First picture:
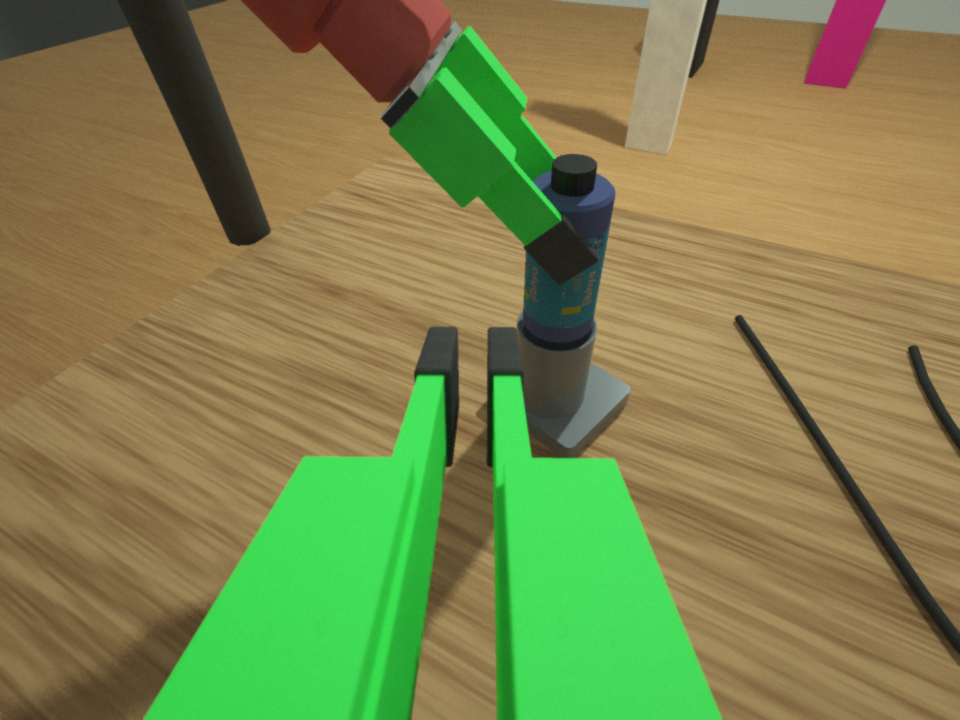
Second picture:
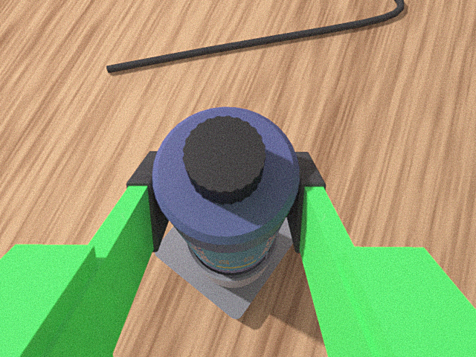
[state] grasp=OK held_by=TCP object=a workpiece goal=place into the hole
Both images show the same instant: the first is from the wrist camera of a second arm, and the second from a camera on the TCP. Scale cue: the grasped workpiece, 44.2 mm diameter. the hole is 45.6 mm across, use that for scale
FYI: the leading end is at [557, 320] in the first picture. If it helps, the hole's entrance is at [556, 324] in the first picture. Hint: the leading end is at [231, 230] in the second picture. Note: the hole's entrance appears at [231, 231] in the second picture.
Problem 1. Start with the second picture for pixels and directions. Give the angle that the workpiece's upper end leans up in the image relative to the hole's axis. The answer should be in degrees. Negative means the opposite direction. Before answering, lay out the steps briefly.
Leading end at [231, 230]
50 mm back along its center line: [229, 205]
If it were straight, that would be at [229, 205]
The difference has a component of 0.0 px down in the image
At about 2.42 px/mm, that's 0.0 / 2.42 = 0.0 mm
Its upper end leans asin(0.0 / 50) = 0° that way
=> 0
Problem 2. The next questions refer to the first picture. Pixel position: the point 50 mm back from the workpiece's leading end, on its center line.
[564, 254]
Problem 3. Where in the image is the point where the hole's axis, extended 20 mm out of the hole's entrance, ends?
[559, 300]
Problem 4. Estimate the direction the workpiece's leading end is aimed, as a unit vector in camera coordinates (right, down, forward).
[0.02, 0.70, 0.72]
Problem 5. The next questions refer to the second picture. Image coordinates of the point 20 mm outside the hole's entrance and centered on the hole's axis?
[230, 223]
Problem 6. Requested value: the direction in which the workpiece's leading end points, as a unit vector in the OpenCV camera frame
[0.01, 0.34, 0.94]
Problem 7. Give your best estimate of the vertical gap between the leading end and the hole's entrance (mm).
3.1 mm
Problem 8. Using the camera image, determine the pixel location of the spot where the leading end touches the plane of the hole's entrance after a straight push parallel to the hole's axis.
[231, 231]
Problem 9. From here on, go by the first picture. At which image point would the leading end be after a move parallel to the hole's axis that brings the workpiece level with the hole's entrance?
[557, 324]
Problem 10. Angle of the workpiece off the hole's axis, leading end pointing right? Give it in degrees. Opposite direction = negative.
0
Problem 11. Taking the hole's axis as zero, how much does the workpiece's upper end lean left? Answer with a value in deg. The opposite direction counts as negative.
0
